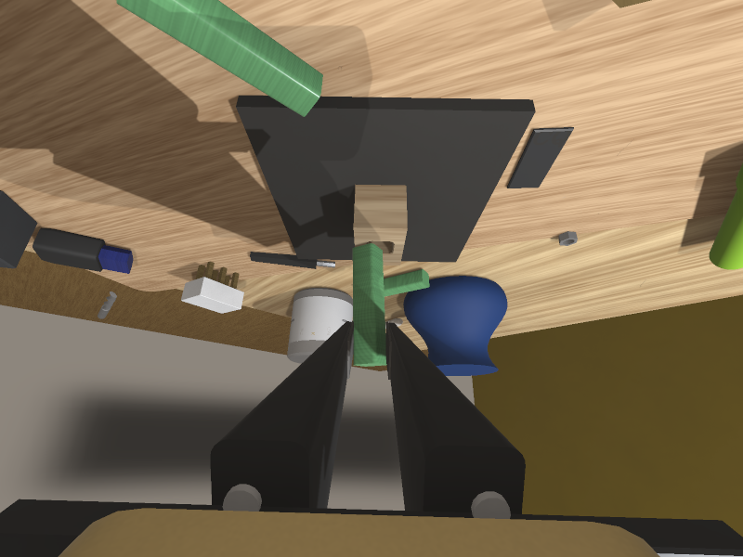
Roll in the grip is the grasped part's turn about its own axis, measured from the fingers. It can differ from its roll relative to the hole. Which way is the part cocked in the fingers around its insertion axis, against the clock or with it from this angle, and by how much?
Against the clock, 29°
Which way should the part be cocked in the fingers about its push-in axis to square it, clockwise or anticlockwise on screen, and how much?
clockwise, 29°
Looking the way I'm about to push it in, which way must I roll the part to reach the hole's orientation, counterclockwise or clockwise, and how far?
Clockwise, 29°.
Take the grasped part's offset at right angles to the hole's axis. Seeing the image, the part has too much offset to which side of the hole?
The left
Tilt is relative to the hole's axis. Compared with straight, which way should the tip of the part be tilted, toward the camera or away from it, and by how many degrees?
Away from the camera, 5°
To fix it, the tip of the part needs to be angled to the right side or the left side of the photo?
It needs to be angled to the right side.
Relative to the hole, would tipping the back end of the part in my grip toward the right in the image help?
No
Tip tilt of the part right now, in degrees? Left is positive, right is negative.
+3°
